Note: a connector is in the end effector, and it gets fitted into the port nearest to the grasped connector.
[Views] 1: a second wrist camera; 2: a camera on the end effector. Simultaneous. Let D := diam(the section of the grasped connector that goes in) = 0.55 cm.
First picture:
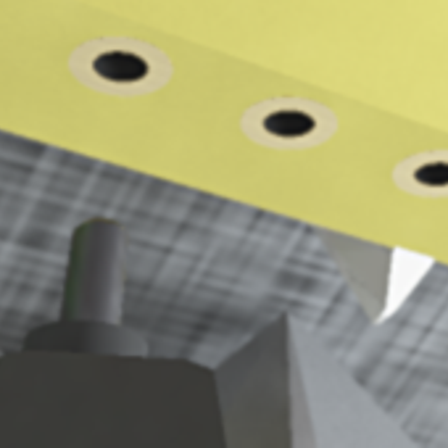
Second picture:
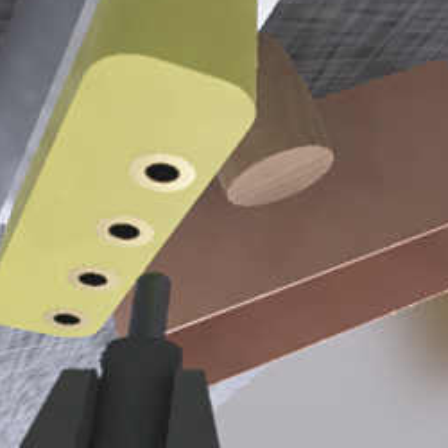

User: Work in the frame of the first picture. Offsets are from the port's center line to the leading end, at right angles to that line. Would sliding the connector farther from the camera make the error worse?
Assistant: No

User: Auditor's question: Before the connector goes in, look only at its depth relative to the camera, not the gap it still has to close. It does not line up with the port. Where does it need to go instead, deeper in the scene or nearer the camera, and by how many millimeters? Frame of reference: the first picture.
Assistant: Deeper in the scene, 0.9 mm
